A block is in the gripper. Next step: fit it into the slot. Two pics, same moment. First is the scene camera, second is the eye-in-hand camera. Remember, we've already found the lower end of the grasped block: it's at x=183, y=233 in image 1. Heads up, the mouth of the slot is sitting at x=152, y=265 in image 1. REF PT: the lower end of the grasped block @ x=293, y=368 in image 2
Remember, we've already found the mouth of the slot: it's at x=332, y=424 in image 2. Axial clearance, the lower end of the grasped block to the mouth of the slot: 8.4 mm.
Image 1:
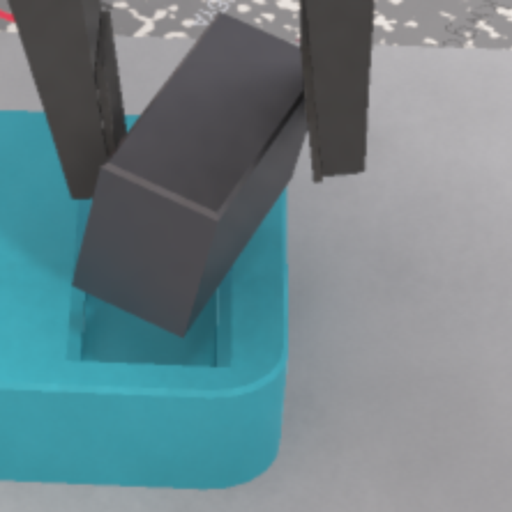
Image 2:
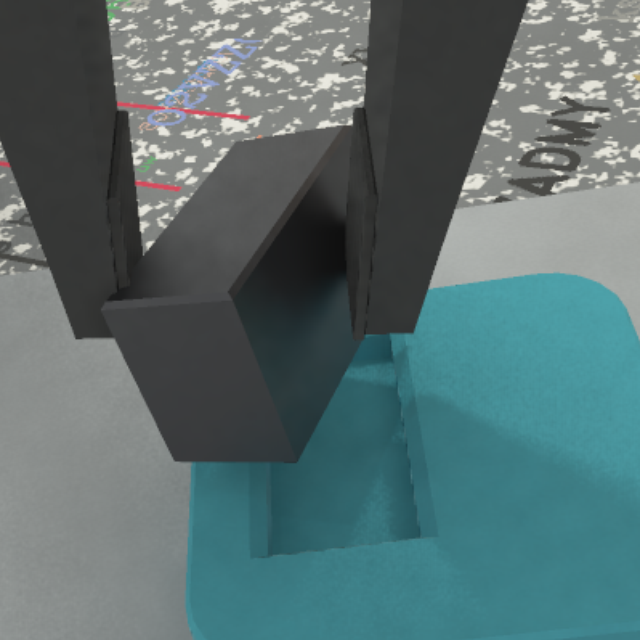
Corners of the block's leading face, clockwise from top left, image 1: x=187, y=137, x=285, y=182, x=179, y=336, x=76, y=288
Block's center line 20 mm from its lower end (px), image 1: x=212, y=132
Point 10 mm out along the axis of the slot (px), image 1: x=155, y=211
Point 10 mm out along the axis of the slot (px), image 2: x=323, y=368
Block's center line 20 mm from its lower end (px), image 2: x=244, y=239
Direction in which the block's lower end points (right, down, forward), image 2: [0.32, 0.74, 0.59]
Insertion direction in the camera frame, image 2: [0.16, 0.69, 0.70]
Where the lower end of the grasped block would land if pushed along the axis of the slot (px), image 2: x=301, y=413
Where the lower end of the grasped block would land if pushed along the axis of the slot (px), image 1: x=181, y=279
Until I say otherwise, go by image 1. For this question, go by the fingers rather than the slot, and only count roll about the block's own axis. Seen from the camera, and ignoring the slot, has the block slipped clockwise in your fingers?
Yes
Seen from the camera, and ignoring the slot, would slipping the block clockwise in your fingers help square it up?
No
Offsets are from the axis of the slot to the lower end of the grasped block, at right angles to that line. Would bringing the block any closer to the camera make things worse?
Yes
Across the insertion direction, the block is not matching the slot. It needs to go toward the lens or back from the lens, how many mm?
Back from the lens, 3 mm.
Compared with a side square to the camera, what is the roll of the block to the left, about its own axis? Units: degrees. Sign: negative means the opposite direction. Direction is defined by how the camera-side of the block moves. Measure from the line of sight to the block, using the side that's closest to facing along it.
13
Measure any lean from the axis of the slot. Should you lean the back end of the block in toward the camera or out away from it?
away
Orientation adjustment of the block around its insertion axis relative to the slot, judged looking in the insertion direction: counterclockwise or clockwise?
counterclockwise
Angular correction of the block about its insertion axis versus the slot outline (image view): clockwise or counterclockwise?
counterclockwise
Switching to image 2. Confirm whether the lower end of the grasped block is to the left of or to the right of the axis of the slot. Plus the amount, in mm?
Left, 4 mm
